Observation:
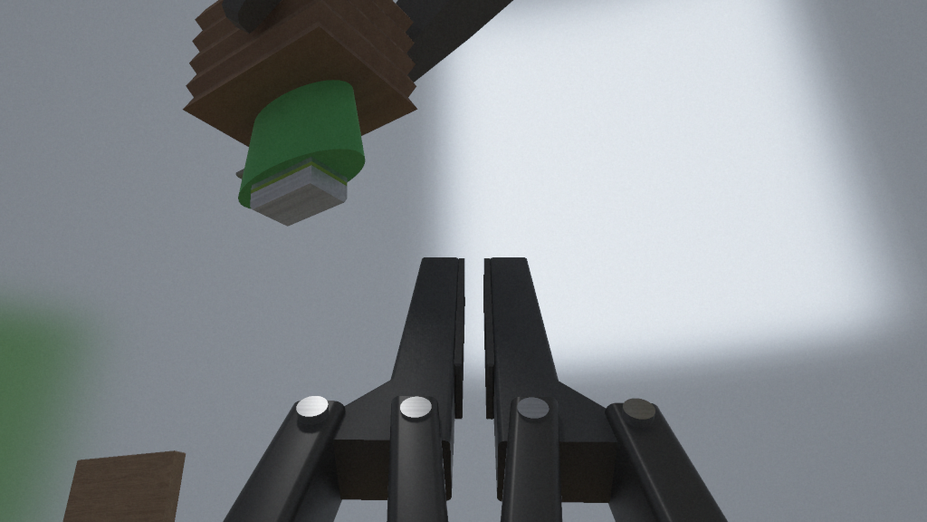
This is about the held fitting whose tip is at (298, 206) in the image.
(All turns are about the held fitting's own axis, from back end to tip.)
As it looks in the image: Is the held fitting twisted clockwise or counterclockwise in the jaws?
Counterclockwise
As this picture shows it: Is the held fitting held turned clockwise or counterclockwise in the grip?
Counterclockwise
